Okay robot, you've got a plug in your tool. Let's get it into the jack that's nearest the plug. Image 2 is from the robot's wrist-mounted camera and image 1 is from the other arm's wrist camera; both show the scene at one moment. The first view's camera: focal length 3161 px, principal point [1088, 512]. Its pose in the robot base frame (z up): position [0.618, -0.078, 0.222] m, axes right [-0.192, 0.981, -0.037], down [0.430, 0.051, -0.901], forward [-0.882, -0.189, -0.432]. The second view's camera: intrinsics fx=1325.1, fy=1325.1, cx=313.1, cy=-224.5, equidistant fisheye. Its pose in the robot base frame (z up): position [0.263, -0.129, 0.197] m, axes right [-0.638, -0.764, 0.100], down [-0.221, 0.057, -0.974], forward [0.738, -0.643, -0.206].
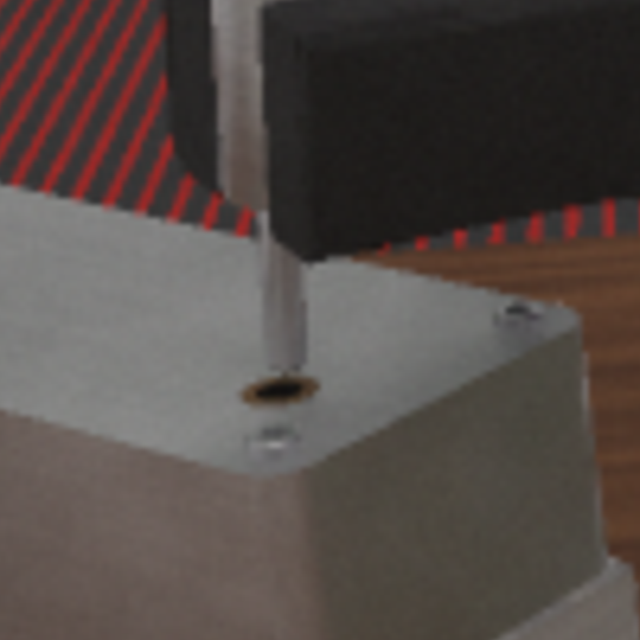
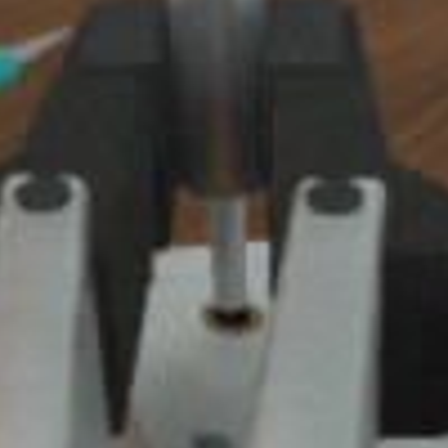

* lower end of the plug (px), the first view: [286, 366]
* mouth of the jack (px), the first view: [280, 391]
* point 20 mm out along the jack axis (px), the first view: [248, 193]
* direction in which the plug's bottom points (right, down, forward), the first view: [-0.08, 0.88, 0.47]
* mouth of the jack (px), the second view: [232, 316]
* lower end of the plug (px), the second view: [230, 303]
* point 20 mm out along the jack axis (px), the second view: [246, 171]
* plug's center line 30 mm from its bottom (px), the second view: [220, 79]
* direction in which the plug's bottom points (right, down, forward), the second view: [0.01, 0.96, 0.26]
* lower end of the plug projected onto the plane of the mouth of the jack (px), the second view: [229, 320]
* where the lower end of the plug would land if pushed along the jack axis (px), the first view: [290, 389]
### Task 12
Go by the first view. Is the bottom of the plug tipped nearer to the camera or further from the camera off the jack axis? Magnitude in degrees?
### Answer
further, 4 deg
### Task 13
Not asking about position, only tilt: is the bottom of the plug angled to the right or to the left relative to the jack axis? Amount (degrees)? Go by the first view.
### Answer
left, 5 deg
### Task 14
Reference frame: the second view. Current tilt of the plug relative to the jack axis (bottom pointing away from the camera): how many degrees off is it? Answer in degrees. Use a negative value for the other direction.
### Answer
3
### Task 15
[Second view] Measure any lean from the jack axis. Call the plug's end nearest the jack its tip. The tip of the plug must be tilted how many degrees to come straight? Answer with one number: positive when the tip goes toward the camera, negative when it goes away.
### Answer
+3°
